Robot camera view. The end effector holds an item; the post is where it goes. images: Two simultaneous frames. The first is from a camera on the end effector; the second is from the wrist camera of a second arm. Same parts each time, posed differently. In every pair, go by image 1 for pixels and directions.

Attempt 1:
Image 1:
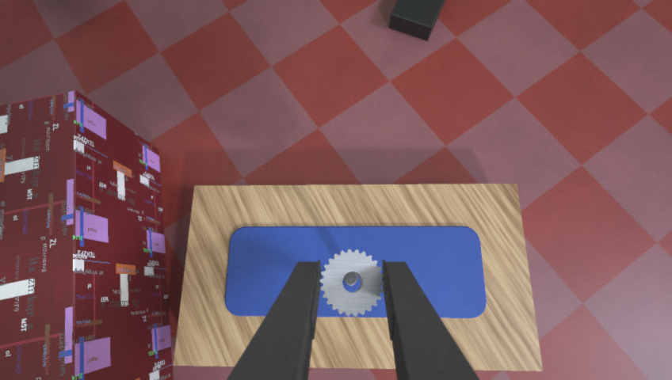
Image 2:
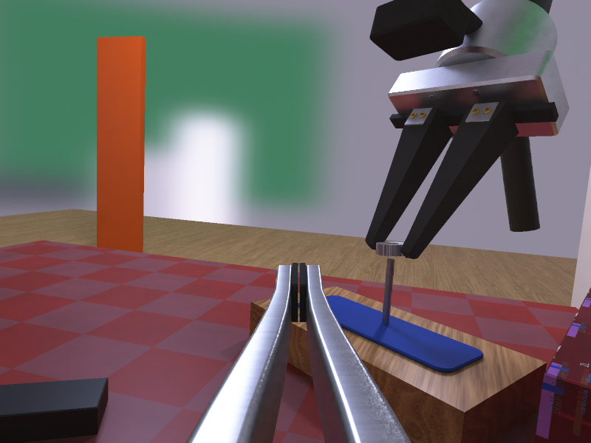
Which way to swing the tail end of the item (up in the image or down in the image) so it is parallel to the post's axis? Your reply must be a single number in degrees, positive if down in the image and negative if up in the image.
0
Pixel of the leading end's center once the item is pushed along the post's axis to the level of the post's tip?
(350, 282)

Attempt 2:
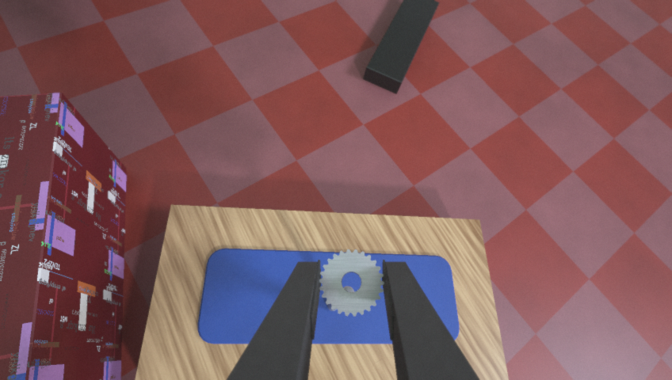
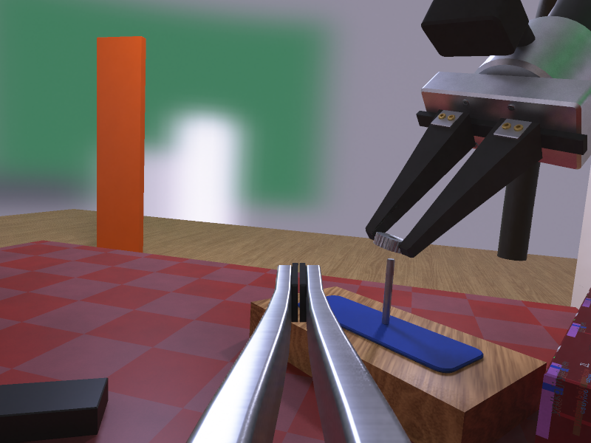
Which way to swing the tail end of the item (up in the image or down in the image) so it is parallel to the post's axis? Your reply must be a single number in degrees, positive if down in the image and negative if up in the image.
-9
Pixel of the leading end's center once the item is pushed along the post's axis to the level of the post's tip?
(347, 285)

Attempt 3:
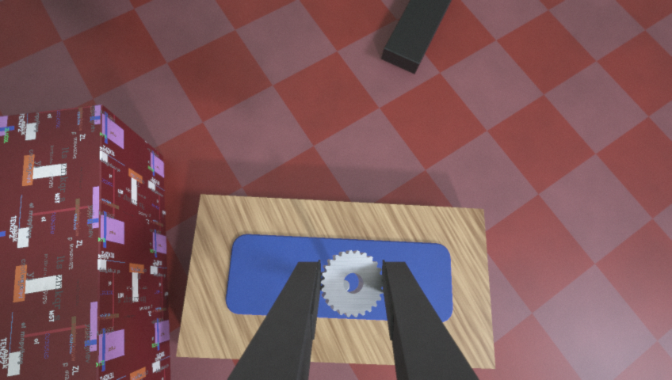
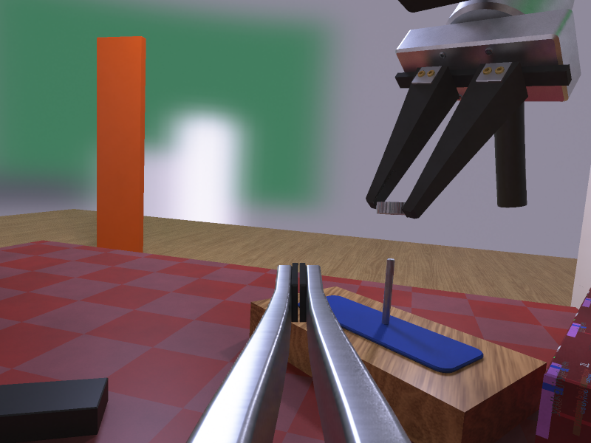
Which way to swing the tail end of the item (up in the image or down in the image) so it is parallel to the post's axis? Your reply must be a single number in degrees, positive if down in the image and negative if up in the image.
-5
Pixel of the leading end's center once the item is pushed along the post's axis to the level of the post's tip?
(344, 282)

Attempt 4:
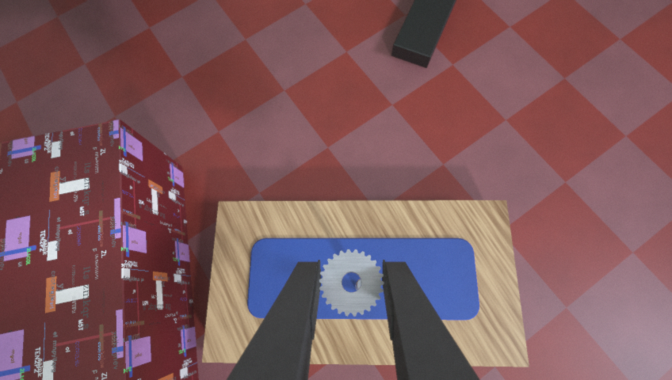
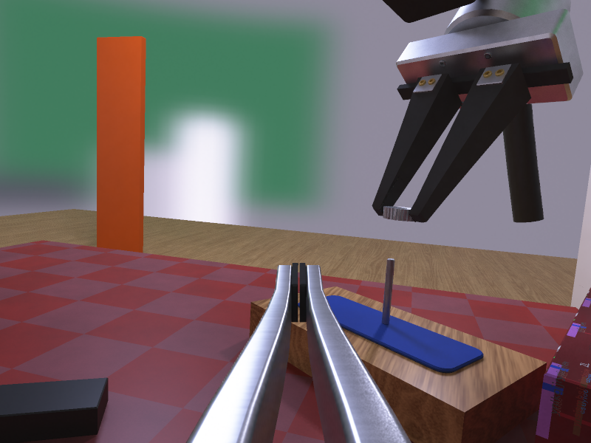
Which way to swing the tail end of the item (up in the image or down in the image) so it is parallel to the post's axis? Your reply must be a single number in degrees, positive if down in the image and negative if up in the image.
-1
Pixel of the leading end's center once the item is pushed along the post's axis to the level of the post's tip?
(351, 284)

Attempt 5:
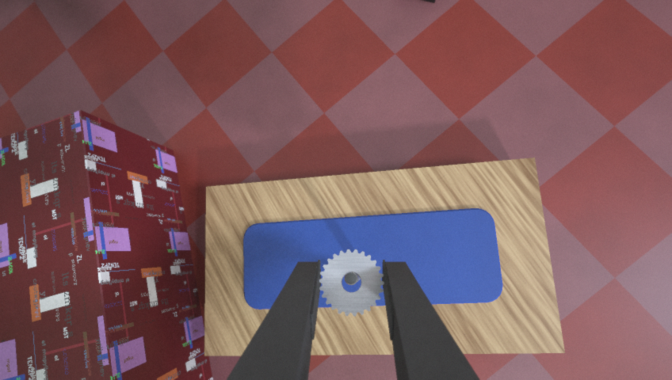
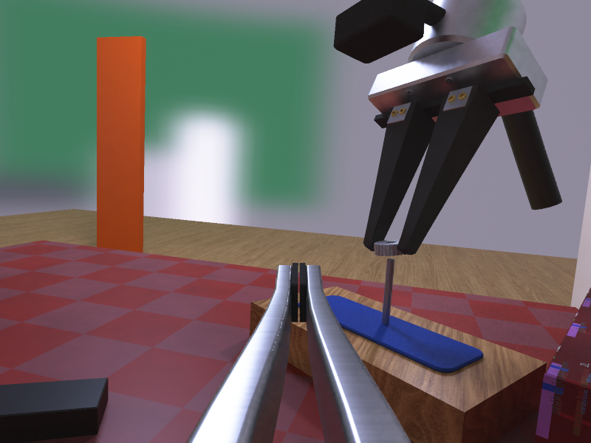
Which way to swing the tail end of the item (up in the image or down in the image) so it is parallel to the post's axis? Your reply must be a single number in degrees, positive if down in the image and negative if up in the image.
+6
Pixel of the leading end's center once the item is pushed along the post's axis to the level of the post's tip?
(352, 281)
